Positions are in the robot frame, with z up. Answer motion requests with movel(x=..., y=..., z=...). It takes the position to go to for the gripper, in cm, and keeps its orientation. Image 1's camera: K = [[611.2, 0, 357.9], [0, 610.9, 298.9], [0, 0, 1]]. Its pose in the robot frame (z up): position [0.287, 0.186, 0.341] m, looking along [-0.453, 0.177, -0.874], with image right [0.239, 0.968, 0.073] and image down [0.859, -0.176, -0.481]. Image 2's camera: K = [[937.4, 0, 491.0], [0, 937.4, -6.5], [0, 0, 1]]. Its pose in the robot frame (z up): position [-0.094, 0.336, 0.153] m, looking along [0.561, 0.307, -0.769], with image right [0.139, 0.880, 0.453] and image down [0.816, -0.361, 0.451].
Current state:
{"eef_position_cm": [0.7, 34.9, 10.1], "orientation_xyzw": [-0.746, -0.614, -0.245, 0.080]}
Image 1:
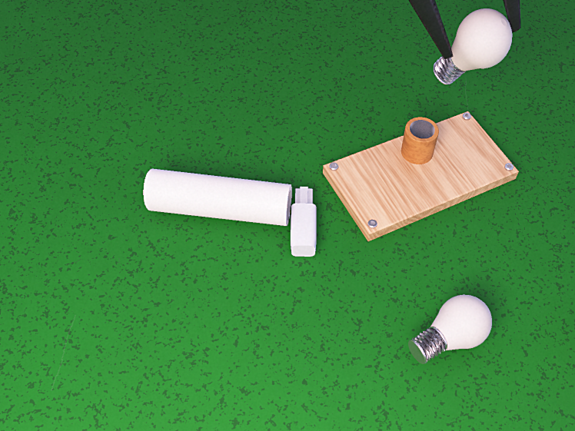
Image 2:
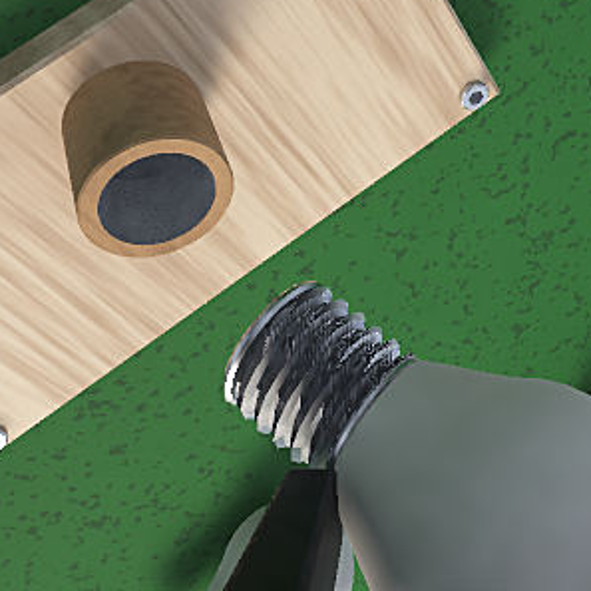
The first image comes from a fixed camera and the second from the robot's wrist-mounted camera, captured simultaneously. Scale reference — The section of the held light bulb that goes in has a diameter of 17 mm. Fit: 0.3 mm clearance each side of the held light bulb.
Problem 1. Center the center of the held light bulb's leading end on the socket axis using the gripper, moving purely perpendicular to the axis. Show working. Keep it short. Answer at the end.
Now at [0.7, 34.9, 10.1]
Move by [0.7, -0.9, 0.0]
x: 0.7 + 0.7 = 1.4
y: 34.9 - 0.9 = 34.0
z: 10.1 + 0.0 = 10.1
Answer: movel(x=1.4, y=34.0, z=10.1)
